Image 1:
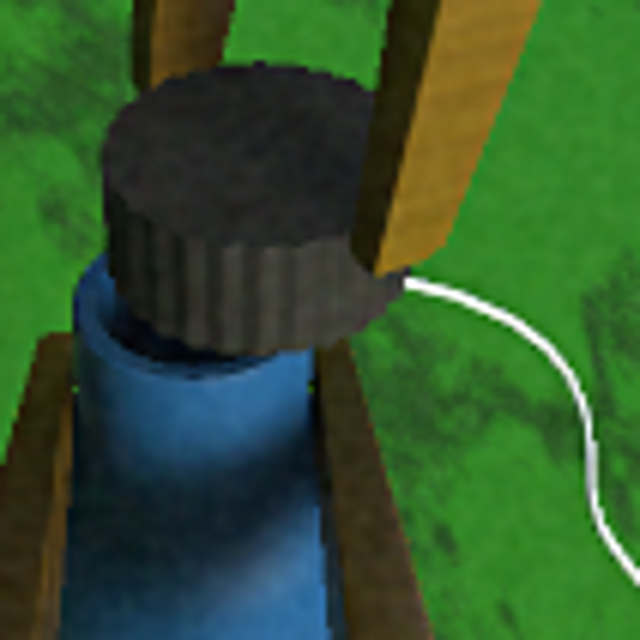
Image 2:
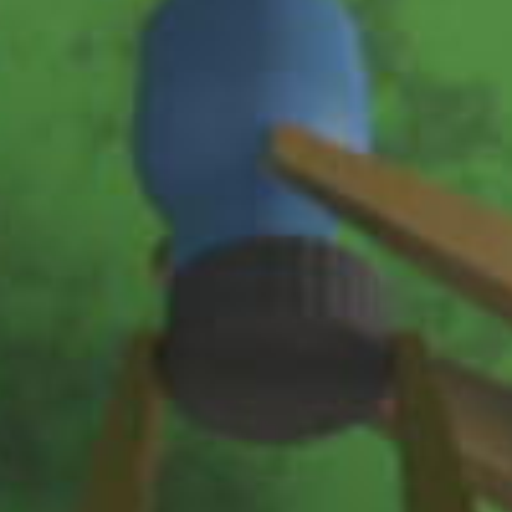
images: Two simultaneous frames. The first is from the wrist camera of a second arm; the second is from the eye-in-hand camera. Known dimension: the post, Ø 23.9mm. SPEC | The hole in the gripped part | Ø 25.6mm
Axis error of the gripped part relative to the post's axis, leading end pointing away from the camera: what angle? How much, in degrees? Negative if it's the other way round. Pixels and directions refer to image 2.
0
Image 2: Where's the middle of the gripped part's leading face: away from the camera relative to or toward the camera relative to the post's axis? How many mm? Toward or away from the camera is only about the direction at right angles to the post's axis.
Toward, 5.3 mm
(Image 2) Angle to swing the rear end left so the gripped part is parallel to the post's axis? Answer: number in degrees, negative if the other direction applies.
-1
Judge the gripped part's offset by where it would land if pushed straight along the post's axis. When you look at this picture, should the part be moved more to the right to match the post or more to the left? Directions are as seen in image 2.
left
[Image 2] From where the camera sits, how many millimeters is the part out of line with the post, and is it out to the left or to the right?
3.5 mm, to the right
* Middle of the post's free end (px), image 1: [193, 297]
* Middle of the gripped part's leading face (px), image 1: [258, 252]
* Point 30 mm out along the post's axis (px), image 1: [193, 43]
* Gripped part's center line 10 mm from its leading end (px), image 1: [260, 170]
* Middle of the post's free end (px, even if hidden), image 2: [250, 301]
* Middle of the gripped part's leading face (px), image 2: [276, 306]
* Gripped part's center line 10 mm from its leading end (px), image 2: [276, 366]
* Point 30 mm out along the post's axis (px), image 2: [252, 482]
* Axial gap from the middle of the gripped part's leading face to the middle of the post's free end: 5.6 mm
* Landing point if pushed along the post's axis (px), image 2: [275, 275]
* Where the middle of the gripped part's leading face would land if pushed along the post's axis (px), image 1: [257, 294]
